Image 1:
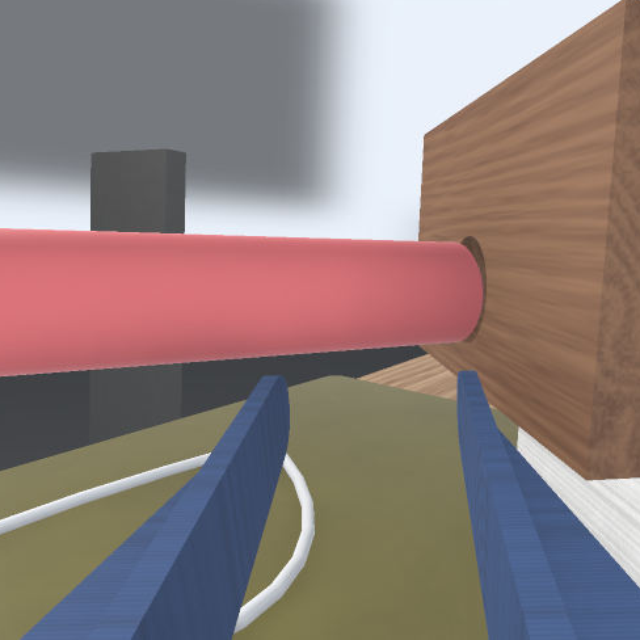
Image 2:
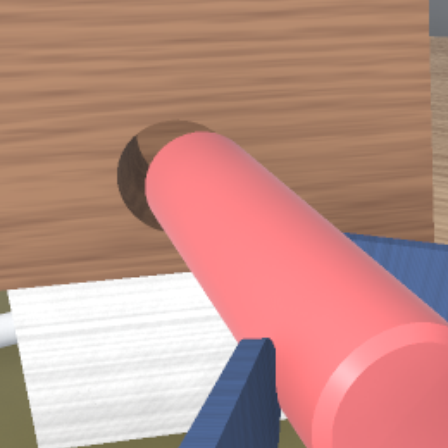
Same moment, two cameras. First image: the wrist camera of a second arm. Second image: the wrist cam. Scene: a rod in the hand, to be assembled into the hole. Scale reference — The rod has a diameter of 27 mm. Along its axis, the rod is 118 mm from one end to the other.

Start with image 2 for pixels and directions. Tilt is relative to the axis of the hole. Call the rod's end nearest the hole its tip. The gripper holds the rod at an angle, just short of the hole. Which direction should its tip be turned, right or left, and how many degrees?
Right, 16 degrees
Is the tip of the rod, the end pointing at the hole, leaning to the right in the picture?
No
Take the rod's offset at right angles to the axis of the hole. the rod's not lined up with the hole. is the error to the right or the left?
to the right
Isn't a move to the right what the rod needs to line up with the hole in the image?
No
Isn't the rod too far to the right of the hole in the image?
Yes
